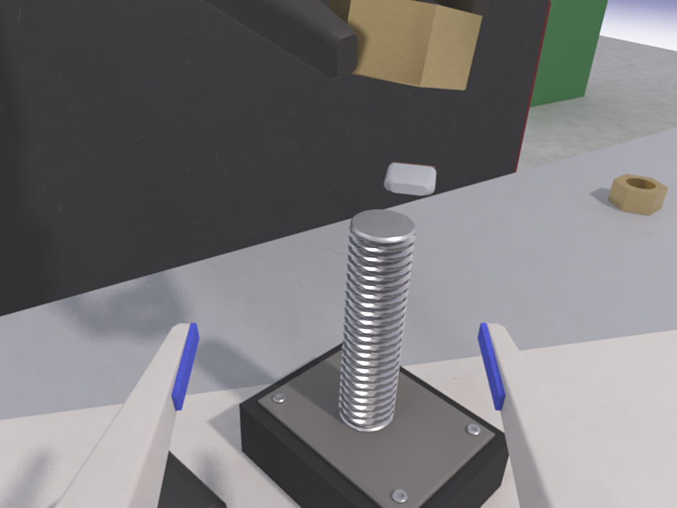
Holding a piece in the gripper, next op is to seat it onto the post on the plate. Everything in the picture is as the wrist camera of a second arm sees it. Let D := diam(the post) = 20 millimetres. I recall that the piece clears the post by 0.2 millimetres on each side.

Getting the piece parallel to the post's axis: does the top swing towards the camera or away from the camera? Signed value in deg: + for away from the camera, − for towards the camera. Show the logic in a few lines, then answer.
Leading end at [391, 76]
10 mm back along its center line: [399, 34]
If it were straight, that would be at [394, 34]
The difference has a component of 1.3 px away from the camera
At about 0.75 px/mm, that's 1.3 / 0.75 = 1.7 mm
Its top leans asin(1.7 / 10) = 10° that way, so its leading end points towards the camera
So: -10
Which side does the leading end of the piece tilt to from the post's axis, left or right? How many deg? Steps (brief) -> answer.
Leading end at [391, 76]
10 mm back along its center line: [399, 34]
If it were straight, that would be at [394, 34]
The difference has a component of 4.3 px right
At about 4.16 px/mm, that's 4.3 / 4.16 = 1.0 mm
Its top leans asin(1.0 / 10) = 6° that way, so its leading end points left
So: left, 6°
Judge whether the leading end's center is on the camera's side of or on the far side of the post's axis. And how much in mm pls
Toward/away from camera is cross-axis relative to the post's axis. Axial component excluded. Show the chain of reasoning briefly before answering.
Leading end at [391, 76], post at [383, 223]
Gap along the axis ≈ 43.4 mm
Pushed straight on, it lands at [377, 231]
Its miss has a component of 8.4 px towards the camera
Scale that way ≈ 1.6 px/mm
Offset = 8.4 / 1.6 = 5.2 mm
So: camera's side, 5.2 mm
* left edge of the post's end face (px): [352, 220]
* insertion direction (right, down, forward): [-0.04, 0.86, 0.50]
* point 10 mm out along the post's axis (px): [386, 191]
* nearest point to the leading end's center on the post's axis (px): [396, 71]
